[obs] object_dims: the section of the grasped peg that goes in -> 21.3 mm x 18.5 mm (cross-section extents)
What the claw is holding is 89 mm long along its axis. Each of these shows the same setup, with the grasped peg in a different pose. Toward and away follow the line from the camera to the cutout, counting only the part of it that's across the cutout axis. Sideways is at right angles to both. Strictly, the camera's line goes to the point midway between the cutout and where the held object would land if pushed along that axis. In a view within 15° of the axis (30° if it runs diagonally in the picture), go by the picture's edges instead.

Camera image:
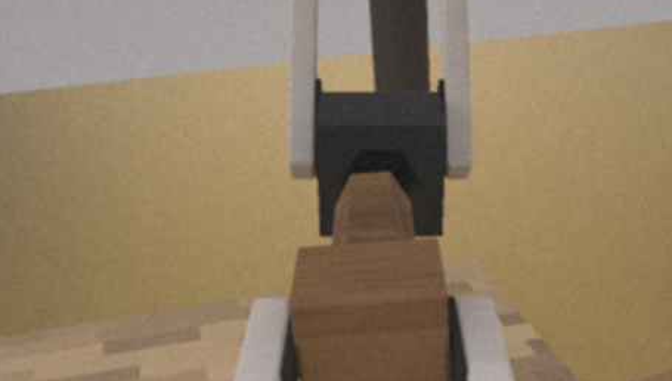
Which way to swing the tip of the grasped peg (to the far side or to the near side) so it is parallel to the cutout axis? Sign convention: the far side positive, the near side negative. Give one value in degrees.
0
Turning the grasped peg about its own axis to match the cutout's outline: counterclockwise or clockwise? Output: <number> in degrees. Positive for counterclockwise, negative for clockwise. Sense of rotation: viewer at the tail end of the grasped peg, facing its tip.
-4
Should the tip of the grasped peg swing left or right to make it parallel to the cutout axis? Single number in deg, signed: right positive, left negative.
0
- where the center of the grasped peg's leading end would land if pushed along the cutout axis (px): (372, 191)

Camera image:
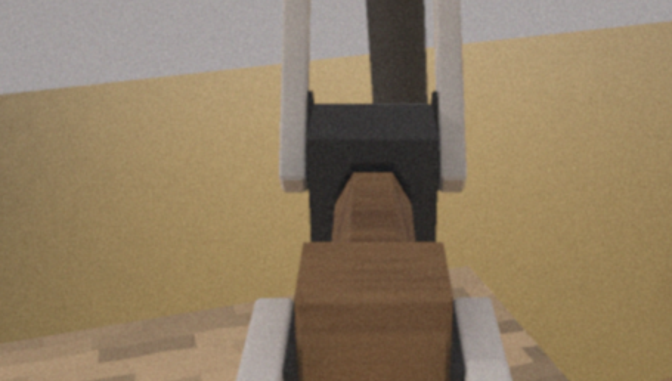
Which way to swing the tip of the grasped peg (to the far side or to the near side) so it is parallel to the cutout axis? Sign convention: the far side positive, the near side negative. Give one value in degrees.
0
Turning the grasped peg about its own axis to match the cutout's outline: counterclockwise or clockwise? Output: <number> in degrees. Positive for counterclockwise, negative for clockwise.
0
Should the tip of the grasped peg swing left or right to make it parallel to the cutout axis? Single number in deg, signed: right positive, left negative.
0
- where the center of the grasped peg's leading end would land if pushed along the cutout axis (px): (373, 197)

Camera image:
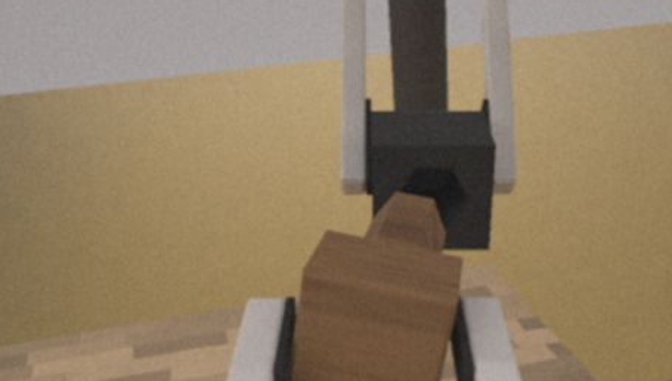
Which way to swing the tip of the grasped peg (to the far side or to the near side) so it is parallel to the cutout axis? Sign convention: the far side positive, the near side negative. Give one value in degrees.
-7
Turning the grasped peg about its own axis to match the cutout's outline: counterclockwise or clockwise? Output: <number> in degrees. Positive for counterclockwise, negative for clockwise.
9
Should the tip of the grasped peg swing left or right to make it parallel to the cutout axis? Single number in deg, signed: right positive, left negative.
-7
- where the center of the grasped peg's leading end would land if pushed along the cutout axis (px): (406, 199)

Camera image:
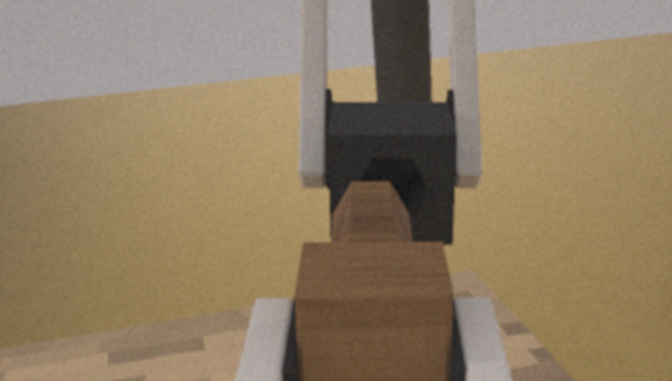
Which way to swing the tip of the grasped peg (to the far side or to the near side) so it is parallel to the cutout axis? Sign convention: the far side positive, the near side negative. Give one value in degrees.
-2
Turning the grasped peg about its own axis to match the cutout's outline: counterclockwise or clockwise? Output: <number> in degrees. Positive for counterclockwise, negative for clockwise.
0
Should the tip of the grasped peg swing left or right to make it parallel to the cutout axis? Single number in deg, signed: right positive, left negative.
0
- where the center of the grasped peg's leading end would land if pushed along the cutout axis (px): (370, 199)

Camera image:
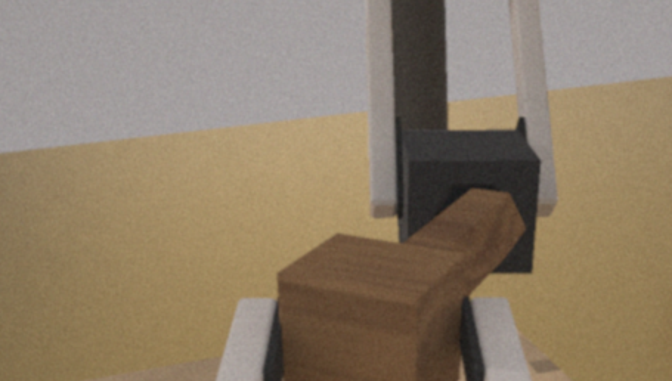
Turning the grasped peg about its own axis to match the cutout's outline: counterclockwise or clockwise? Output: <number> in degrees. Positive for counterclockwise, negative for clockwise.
0
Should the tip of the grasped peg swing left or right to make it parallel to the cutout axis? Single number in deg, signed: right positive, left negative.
-25
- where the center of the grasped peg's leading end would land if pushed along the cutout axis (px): (487, 215)

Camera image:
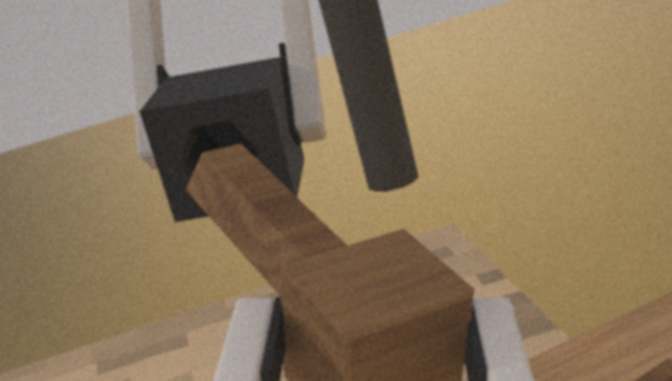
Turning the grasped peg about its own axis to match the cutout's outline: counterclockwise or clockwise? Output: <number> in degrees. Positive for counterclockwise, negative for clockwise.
10
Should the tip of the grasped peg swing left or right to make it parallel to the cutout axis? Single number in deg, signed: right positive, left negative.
33
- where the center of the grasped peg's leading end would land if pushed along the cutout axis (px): (233, 151)

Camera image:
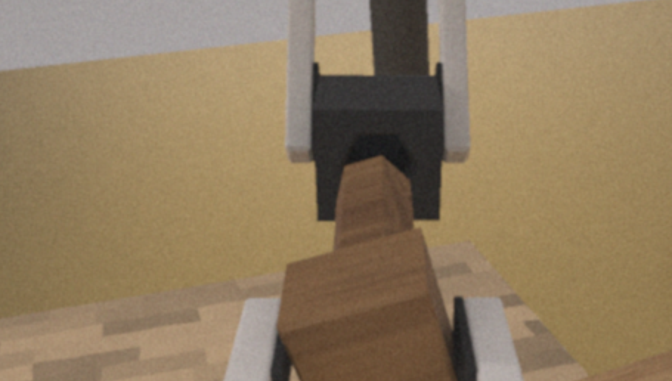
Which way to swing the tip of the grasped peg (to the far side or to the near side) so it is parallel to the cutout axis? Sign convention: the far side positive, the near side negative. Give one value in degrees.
2
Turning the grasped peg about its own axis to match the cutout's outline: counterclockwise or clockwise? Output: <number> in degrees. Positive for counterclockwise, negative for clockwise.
-17
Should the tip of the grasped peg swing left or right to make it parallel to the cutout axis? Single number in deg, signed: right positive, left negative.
0
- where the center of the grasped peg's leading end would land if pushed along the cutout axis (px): (373, 173)

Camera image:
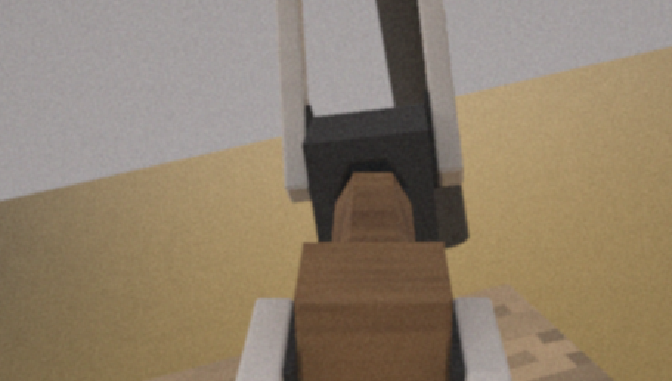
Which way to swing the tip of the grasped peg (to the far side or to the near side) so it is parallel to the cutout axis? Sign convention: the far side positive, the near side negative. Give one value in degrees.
3
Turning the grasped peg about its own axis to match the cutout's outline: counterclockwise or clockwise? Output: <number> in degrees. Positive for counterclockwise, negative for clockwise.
7
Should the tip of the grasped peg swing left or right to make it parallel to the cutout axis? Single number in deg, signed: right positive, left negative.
2
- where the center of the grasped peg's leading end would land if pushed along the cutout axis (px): (374, 187)
